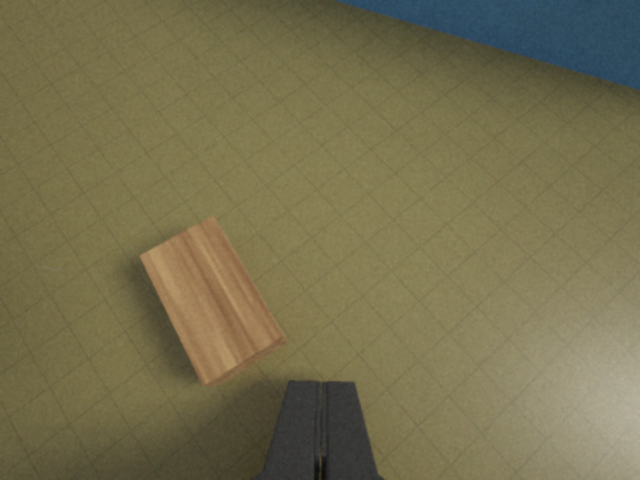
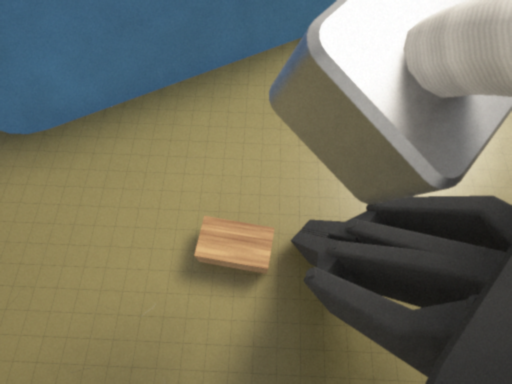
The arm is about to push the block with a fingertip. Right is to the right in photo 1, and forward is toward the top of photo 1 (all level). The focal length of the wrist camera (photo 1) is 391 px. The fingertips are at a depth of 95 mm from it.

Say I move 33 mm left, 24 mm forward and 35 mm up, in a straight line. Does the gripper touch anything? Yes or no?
No

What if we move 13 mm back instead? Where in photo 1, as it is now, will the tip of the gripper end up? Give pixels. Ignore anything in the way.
(321, 473)
